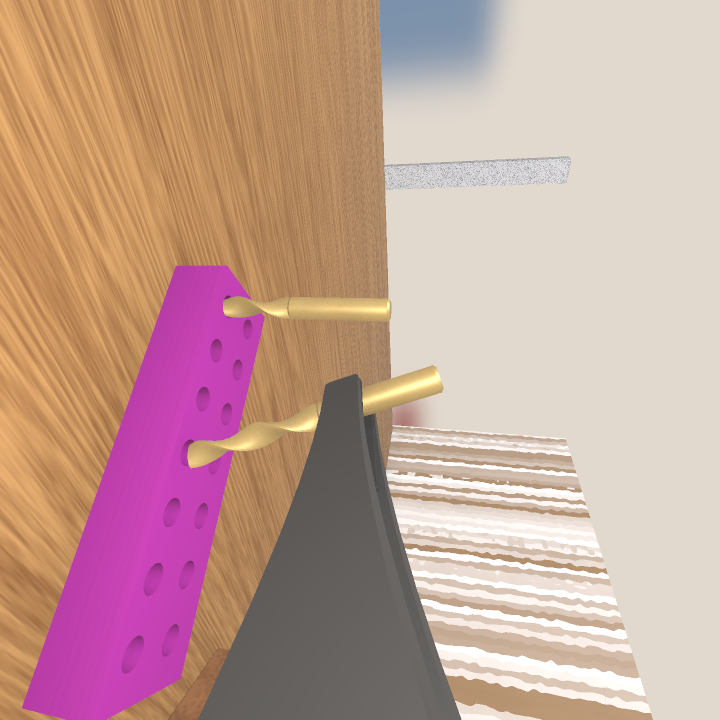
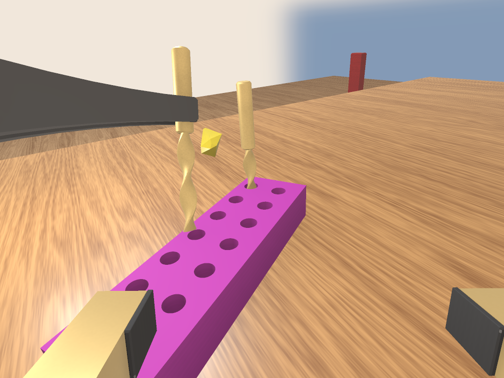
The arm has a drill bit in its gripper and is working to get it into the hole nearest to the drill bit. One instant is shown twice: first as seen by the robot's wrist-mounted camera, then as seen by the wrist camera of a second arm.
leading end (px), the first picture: (191, 455)
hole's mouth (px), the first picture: (188, 452)
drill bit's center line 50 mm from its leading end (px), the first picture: (304, 420)
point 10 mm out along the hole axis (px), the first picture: (210, 454)
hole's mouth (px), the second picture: (196, 234)
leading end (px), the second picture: (189, 230)
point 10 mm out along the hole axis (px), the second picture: (193, 220)
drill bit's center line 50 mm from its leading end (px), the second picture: (185, 145)
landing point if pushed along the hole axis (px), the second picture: (190, 234)
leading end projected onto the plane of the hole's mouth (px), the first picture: (183, 455)
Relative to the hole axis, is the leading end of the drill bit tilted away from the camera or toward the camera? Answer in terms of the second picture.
toward
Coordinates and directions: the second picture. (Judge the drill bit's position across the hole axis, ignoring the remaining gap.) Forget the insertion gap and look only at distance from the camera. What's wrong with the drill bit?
Too far from the camera.
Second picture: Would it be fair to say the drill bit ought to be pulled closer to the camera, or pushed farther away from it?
pulled
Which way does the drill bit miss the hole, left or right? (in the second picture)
left
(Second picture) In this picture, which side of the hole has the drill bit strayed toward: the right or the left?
It has strayed toward the left.
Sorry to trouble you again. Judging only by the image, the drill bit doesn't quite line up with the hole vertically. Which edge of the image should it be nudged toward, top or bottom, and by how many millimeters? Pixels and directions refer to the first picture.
Top, 1.2 mm
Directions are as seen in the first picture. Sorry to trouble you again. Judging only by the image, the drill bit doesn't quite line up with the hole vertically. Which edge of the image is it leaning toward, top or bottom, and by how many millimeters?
Bottom, 1.2 mm
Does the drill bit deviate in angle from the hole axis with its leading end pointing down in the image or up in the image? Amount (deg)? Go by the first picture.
down, 20°
